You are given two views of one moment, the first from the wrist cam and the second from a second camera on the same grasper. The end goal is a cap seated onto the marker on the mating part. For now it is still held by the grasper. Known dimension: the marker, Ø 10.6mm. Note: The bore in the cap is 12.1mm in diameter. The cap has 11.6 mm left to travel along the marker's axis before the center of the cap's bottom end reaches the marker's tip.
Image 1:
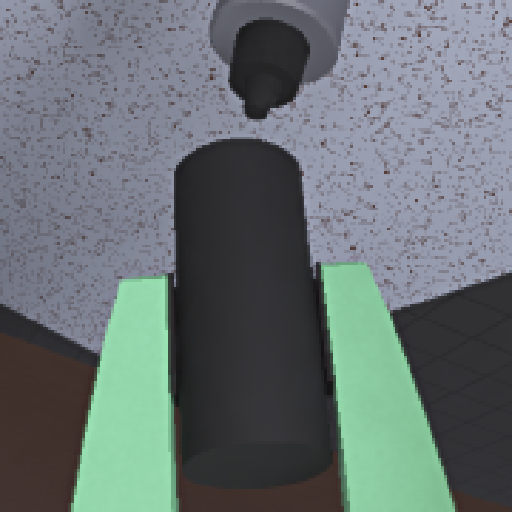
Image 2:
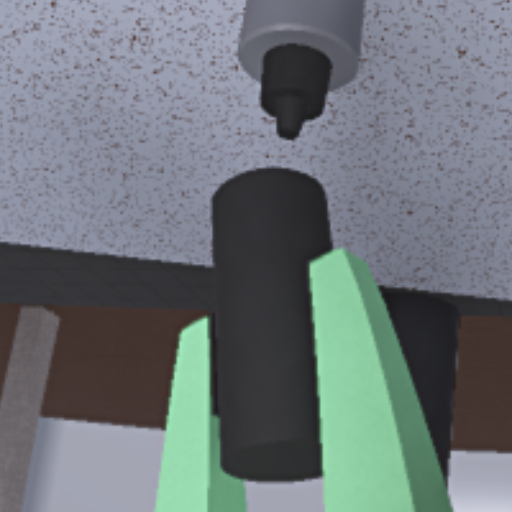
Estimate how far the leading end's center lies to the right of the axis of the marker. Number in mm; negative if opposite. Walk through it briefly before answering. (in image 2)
Leading end at x=268, y=201, marker at x=287, y=134
Gap along the axis ≈ 11.6 mm
Pushed straight on, it lands at x=279, y=128
Its miss has a component of 9.2 px to the left
Scale that way ≈ 7.01 px/mm
Offset = 9.2 / 7.01 = 1.3 mm
=> -1.3
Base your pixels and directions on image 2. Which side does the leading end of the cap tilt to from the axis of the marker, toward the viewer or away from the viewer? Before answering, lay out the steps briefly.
If it were straight, the cap would be seen about 65° from end-on
It's seen about 54° from end-on
Its rear end leans 65 - 54 = 11° toward the viewer, so its leading end points away from the viewer
=> Away
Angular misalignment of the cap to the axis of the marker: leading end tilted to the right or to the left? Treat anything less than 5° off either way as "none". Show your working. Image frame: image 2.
Leading end at x=268, y=201
30 mm back along its center line: x=284, y=406
If it were straight, that would be at x=237, y=417
The difference has a component of 44.4 px to the right
At about 8.22 px/mm, that's 44.4 / 8.22 = 5.4 mm
Its rear end leans asin(5.4 / 30) = 10° that way, so its leading end points to the left
=> Left
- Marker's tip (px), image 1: x=255, y=113
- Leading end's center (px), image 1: x=236, y=176
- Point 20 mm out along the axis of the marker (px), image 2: x=269, y=263
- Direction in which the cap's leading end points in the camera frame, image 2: [-0.05, -0.84, 0.54]
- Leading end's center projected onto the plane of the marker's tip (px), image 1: x=255, y=104
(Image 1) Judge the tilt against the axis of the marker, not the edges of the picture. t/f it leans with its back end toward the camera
true
